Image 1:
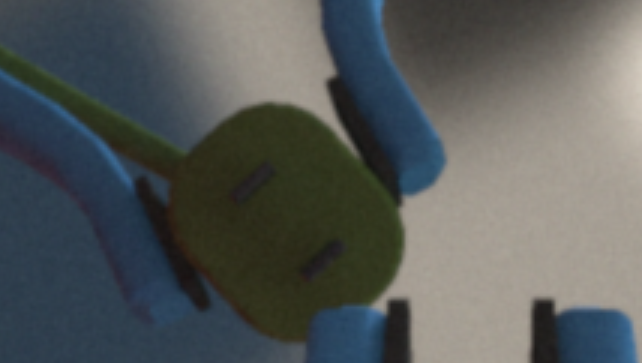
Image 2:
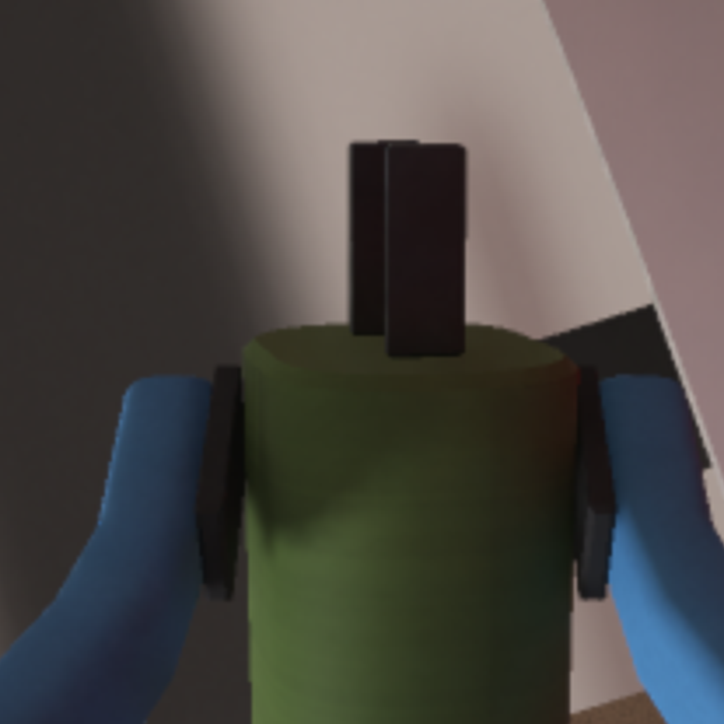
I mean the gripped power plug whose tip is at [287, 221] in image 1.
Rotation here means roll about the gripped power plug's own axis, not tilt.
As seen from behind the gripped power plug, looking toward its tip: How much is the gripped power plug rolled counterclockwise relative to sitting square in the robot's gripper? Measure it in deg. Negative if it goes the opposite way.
-15

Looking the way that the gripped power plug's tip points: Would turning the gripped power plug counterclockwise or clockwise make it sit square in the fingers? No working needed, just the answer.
counterclockwise

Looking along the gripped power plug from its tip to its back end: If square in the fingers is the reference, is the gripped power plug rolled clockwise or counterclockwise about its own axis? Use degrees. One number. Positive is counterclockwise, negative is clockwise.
15

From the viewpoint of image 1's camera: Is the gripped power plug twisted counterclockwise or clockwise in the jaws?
counterclockwise
